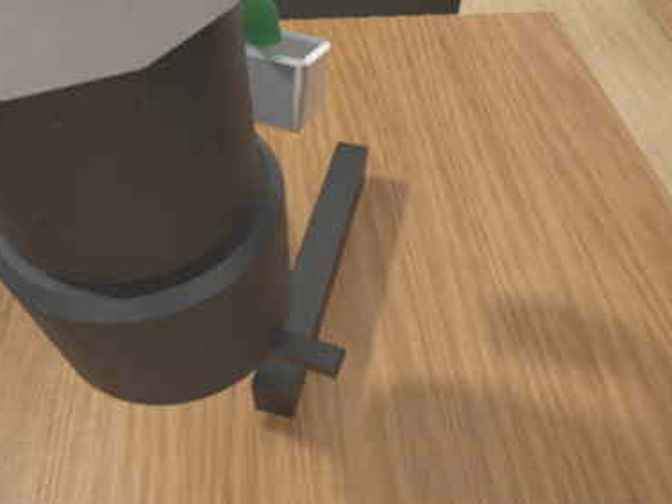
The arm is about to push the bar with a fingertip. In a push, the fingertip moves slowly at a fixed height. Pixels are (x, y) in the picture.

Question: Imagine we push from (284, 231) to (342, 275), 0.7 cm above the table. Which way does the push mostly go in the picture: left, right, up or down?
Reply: right

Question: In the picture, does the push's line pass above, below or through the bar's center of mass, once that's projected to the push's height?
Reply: Above it

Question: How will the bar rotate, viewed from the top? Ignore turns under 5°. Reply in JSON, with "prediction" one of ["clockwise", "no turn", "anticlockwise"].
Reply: {"prediction": "clockwise"}
